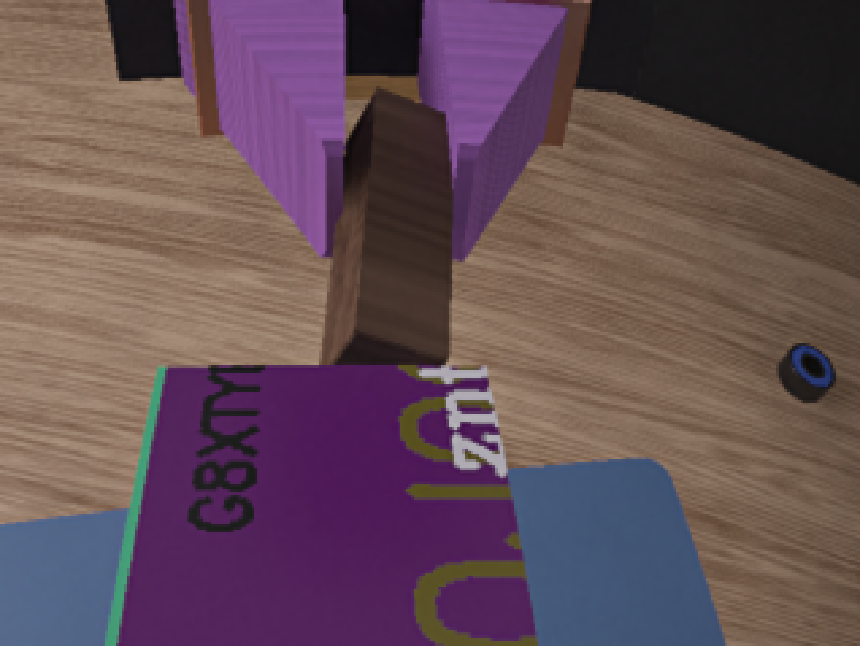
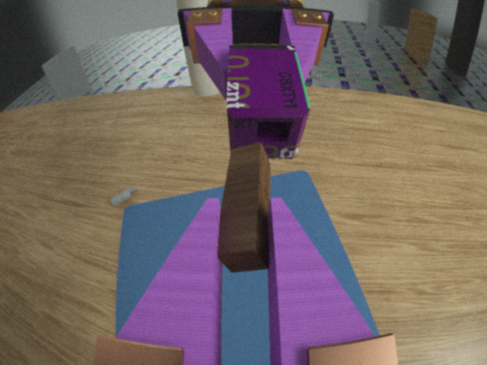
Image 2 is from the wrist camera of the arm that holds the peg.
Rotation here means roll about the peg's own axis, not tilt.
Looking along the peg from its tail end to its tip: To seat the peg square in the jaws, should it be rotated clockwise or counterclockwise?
Clockwise
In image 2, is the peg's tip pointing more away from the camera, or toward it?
Away
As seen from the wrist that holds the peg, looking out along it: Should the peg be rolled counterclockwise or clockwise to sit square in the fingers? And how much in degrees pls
Clockwise, 21°
